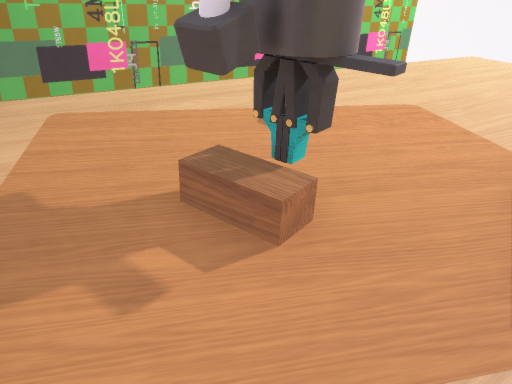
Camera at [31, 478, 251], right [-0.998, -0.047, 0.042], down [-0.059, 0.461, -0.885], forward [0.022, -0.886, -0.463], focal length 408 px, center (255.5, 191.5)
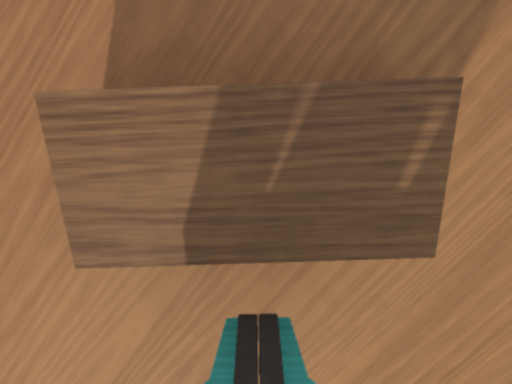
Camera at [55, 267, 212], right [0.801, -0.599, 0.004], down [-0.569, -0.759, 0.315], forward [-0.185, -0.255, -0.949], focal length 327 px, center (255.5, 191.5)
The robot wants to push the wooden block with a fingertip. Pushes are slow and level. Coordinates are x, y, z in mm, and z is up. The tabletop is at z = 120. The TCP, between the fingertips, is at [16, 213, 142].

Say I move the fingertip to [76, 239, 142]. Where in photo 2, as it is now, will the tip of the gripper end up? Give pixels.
[411, 130]

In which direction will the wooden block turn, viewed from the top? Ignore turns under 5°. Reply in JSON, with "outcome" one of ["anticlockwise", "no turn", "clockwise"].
{"outcome": "anticlockwise"}

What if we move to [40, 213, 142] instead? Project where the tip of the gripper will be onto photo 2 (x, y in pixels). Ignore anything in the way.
[334, 297]

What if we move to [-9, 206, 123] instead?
[212, 350]

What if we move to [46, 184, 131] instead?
[393, 332]

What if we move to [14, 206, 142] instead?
[265, 364]
